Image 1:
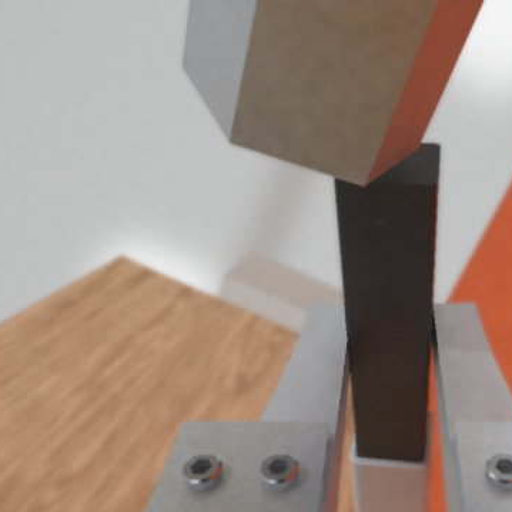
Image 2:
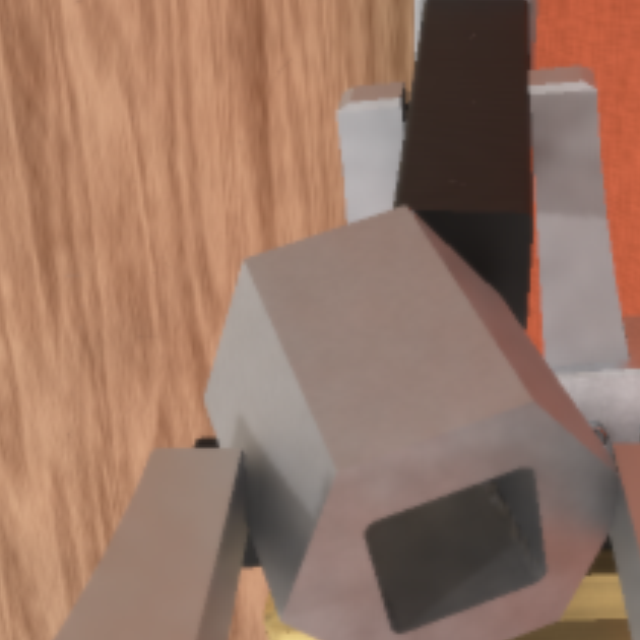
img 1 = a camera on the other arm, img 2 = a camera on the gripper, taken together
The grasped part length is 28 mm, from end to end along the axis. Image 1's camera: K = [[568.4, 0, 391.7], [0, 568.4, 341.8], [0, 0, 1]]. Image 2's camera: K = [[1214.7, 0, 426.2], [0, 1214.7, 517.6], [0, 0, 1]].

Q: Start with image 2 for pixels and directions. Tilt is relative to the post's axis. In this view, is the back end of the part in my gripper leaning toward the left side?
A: No

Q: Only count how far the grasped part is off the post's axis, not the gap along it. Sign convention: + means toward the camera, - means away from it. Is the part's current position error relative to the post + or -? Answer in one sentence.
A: The error is -.

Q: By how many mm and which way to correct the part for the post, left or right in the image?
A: 9 mm right

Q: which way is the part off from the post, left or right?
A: left

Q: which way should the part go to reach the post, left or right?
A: right

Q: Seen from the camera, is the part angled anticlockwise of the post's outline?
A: Yes

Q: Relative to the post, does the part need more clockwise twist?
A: Yes.
